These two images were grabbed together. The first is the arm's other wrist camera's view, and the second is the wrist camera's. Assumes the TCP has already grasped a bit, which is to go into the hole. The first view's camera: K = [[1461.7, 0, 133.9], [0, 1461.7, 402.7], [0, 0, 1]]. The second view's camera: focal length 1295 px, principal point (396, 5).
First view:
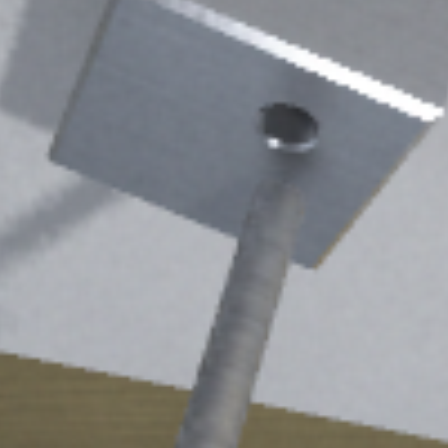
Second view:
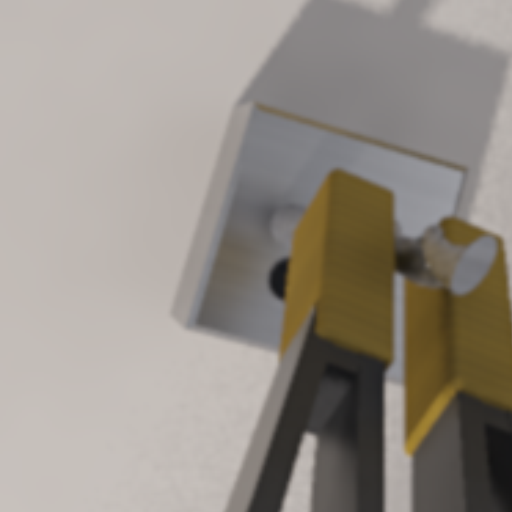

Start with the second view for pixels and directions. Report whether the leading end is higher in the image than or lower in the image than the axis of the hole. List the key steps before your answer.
Leading end at (290, 224), hole at (291, 280)
Gap along the axis ≈ 2.3 mm
Pushed straight in, it lands at (287, 224)
Its miss has a component of 56.9 px up in the image
Scale that way ≈ 6.76 px/mm
Offset = 56.9 / 6.76 = 8.4 mm
Answer: Higher
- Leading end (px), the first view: (281, 192)
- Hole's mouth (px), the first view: (287, 127)
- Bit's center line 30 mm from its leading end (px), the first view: (213, 421)
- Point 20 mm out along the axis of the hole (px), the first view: (241, 277)
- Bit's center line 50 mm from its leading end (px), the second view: (378, 244)
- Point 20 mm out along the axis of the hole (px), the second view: (320, 293)
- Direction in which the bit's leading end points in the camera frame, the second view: [-0.28, 0.12, 0.95]
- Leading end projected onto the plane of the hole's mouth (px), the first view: (286, 176)
